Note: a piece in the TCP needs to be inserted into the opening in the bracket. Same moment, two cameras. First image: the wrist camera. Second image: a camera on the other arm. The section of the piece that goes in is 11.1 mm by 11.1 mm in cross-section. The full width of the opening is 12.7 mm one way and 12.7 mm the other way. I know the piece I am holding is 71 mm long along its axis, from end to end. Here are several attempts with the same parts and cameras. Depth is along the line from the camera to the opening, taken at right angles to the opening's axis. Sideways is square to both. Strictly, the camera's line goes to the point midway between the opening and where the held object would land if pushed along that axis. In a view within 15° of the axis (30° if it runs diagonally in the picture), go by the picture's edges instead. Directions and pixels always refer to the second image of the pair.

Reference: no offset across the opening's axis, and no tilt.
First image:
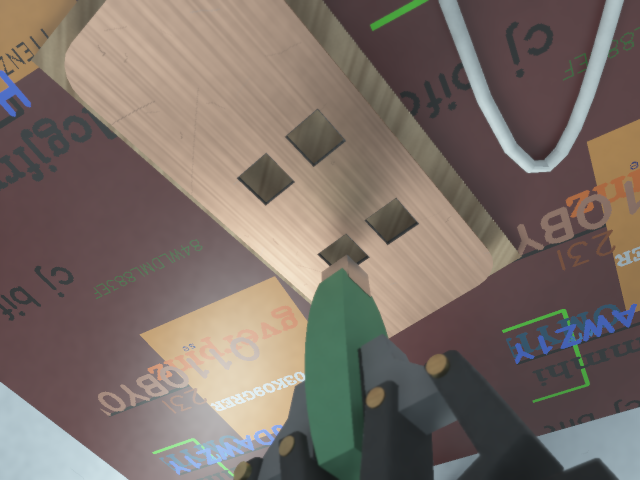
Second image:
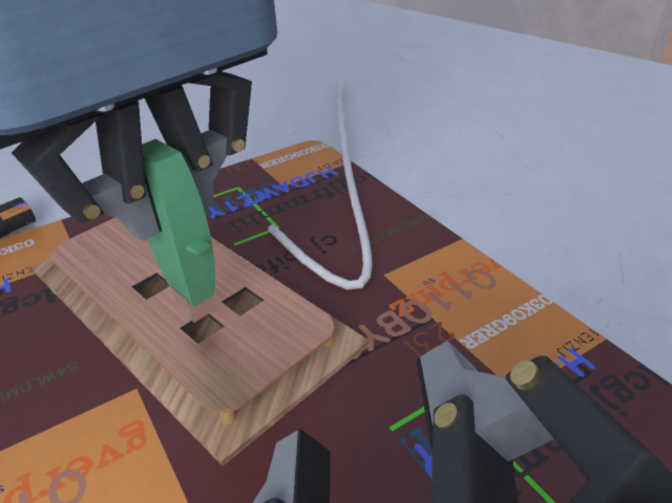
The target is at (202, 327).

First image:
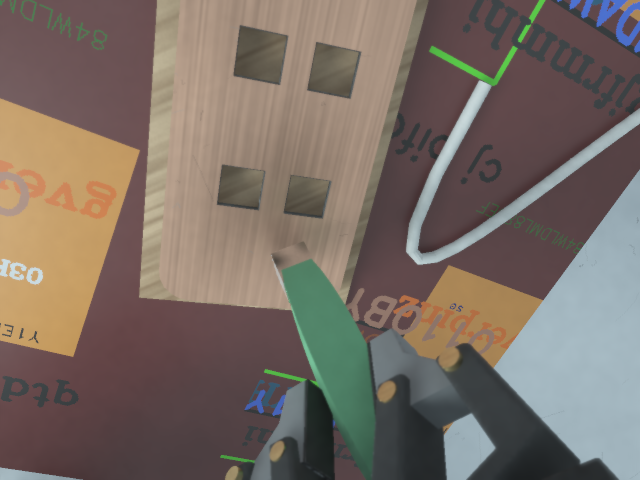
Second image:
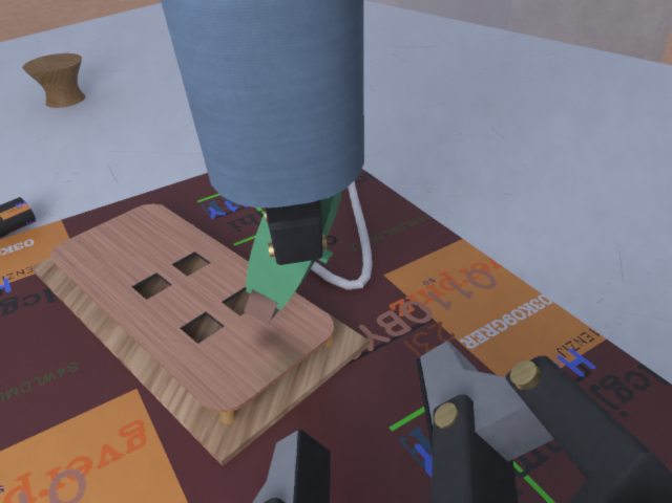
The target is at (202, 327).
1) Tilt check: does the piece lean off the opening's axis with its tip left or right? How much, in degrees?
Left, 23 degrees
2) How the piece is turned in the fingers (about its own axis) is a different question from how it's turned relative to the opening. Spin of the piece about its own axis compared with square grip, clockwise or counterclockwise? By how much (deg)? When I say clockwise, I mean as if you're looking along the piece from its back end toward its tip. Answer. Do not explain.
Clockwise, 33 degrees
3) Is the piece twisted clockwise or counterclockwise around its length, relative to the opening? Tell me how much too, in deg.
Counterclockwise, 24 degrees

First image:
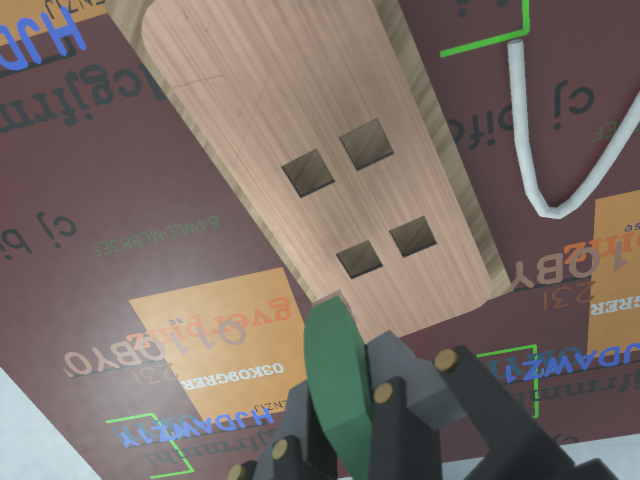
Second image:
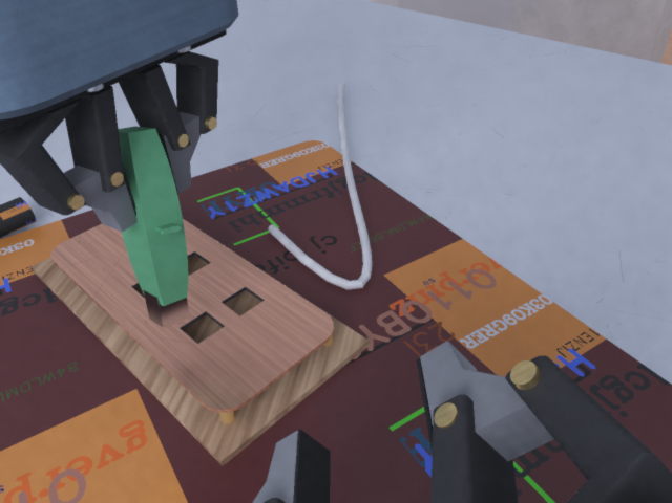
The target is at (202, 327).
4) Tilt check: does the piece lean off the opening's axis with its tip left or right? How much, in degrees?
Left, 5 degrees
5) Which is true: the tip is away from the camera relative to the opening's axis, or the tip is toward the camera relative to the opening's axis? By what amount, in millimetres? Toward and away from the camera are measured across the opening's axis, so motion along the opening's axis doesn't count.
Toward, 8 mm
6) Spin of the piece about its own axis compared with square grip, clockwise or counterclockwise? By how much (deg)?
Clockwise, 13 degrees
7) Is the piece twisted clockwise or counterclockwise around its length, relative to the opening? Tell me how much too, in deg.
Clockwise, 1 degree

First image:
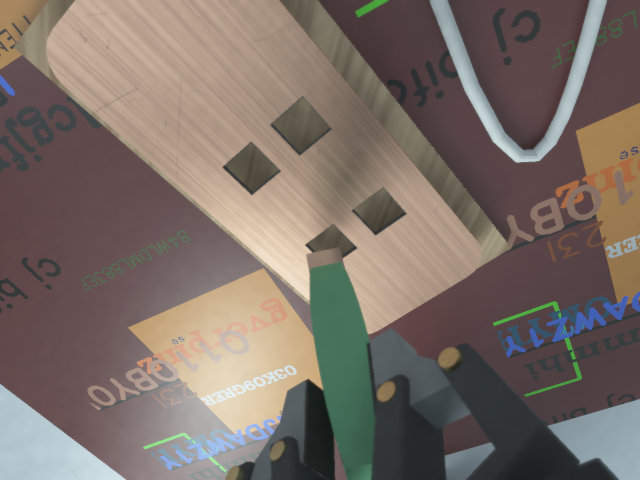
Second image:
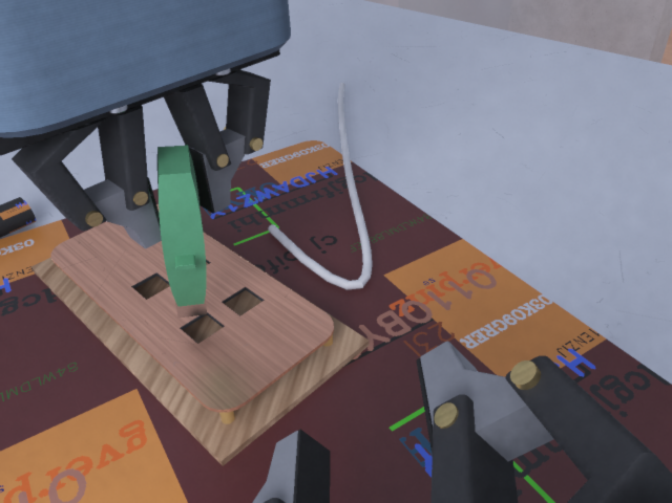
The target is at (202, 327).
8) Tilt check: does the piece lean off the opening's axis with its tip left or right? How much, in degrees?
Left, 5 degrees
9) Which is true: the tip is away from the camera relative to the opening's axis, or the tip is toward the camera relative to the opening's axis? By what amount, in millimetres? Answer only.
Away, 2 mm
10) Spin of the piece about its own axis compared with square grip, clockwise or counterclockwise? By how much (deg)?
Clockwise, 32 degrees
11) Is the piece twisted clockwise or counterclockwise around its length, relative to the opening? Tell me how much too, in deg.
Clockwise, 31 degrees

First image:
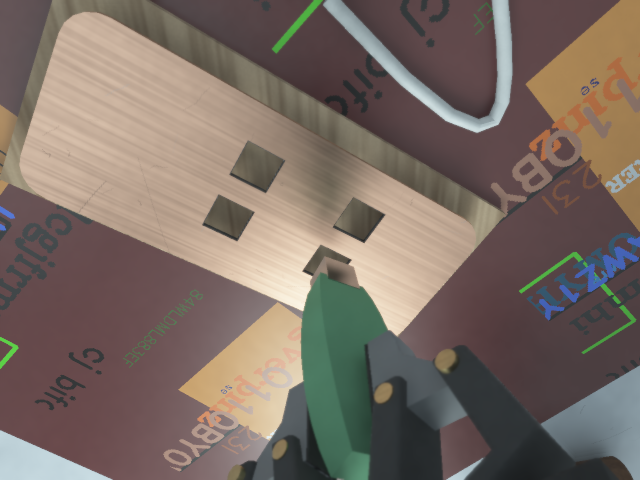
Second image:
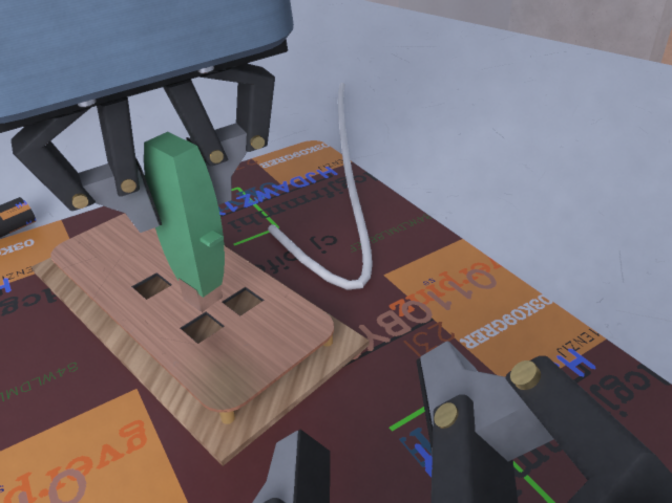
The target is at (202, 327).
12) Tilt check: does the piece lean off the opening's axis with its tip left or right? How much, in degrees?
Left, 2 degrees
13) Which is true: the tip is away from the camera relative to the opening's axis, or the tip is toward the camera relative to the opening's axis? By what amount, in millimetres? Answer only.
Away, 3 mm
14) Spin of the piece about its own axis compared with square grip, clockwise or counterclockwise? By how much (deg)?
Counterclockwise, 22 degrees
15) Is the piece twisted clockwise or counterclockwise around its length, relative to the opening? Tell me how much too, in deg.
Counterclockwise, 5 degrees

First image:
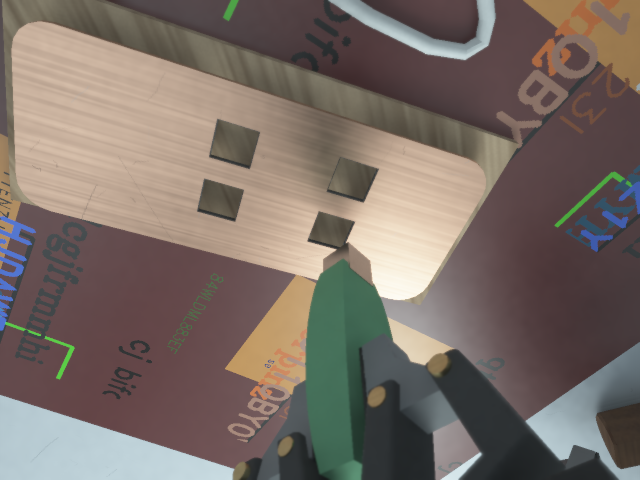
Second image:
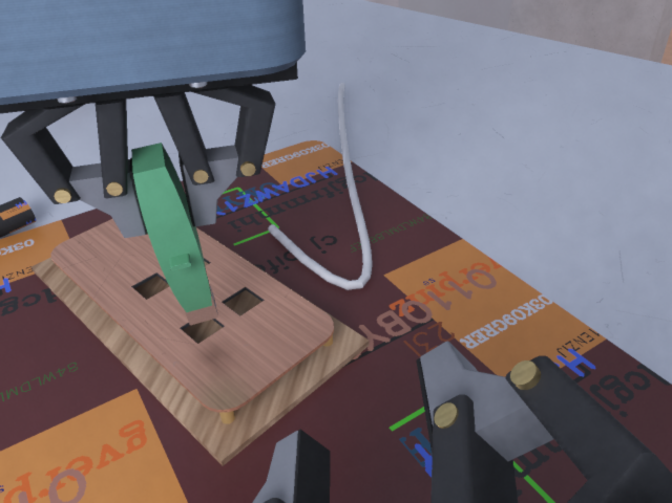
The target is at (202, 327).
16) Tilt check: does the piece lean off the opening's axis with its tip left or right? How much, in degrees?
Right, 4 degrees
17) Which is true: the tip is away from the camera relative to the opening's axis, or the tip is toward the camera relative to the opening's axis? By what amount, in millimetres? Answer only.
Toward, 5 mm
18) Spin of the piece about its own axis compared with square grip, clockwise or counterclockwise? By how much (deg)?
Counterclockwise, 2 degrees
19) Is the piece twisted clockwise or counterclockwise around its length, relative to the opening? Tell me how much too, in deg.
Clockwise, 29 degrees
